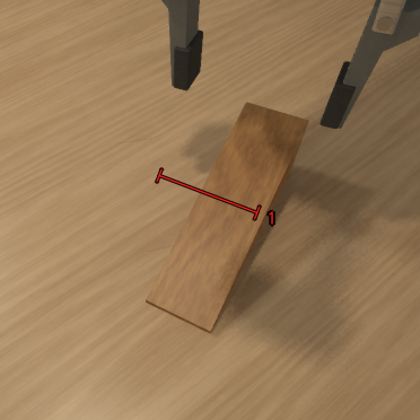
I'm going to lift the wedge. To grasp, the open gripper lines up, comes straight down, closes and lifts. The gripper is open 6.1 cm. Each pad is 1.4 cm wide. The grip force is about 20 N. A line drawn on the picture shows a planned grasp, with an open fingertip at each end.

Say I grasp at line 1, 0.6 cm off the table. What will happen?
A finger hits the wedge on the way in.
